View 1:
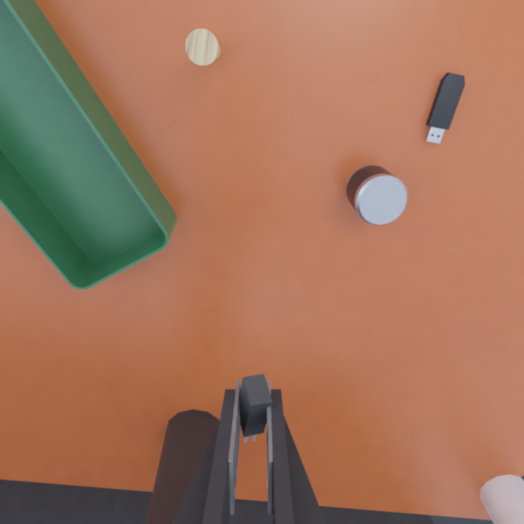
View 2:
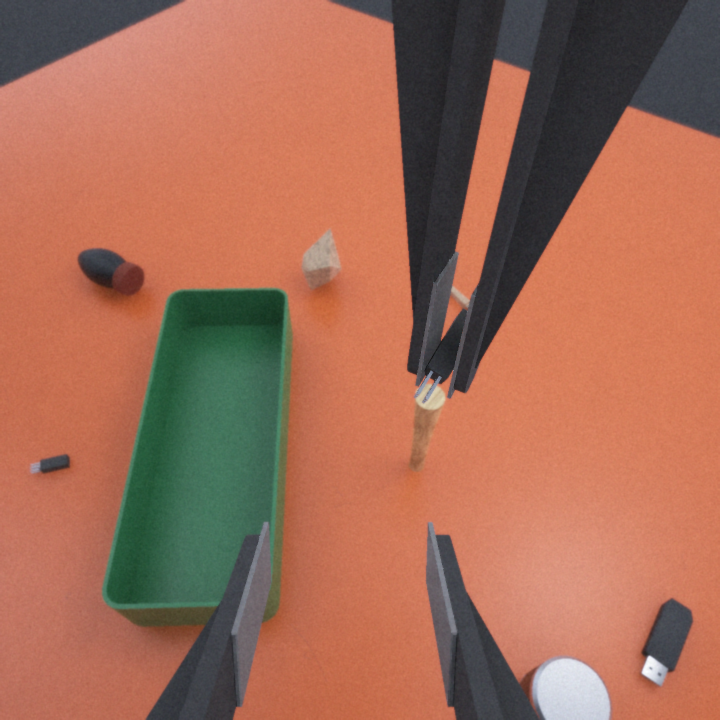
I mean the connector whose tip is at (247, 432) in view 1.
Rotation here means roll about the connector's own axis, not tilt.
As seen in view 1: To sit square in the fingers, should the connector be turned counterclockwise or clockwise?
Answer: Clockwise
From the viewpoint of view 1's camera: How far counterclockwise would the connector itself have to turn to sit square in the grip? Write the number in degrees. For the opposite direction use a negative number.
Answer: -15.3
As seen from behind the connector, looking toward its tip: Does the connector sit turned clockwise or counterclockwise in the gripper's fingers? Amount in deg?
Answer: 15.3° counterclockwise
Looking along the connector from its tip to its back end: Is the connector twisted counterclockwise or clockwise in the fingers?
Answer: Clockwise
